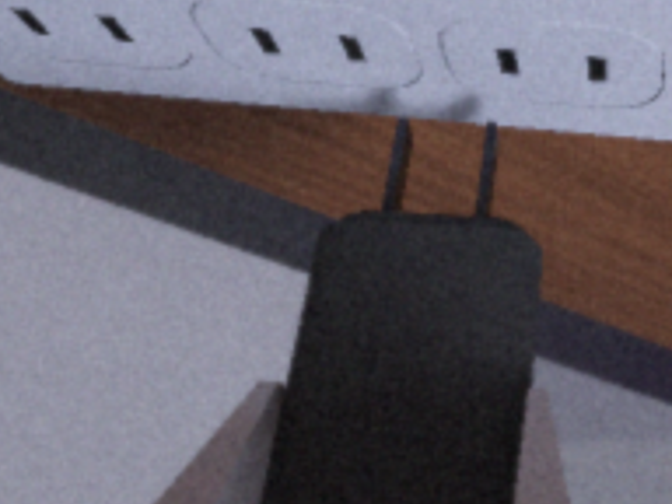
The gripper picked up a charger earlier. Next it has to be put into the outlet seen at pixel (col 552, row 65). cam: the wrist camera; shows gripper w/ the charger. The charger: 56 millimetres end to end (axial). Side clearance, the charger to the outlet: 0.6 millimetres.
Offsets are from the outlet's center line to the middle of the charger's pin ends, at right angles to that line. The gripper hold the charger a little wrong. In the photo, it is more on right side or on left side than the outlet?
Left side
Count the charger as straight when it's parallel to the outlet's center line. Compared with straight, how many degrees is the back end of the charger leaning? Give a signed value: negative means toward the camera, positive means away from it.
-6°
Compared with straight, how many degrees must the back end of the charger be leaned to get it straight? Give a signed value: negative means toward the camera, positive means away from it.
+6°
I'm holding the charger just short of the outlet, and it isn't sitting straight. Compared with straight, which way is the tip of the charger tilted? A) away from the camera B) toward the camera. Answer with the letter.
A
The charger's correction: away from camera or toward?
Toward the camera.
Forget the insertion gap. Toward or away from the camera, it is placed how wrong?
Too far away from the camera
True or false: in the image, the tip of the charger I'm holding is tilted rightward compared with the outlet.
False
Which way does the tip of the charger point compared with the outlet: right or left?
Left
